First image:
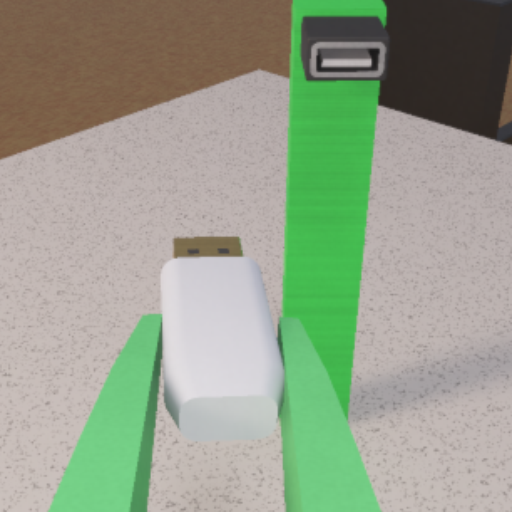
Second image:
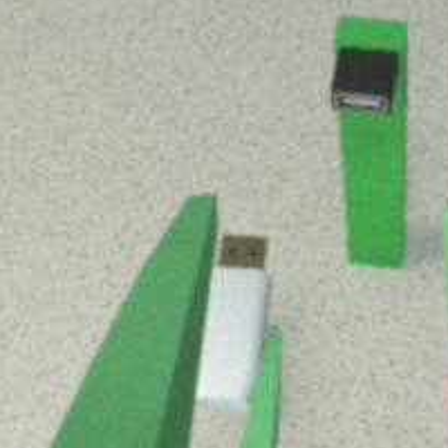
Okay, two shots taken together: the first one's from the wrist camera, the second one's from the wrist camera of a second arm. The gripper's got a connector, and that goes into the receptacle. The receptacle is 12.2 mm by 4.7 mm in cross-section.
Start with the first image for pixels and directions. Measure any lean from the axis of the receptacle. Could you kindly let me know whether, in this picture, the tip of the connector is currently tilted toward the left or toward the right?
The tip is tilted toward the left.
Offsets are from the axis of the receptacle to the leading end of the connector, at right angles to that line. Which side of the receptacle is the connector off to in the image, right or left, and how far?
Left, 30 mm
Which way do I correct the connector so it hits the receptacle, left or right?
right
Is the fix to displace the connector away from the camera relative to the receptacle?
No
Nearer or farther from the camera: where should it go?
nearer
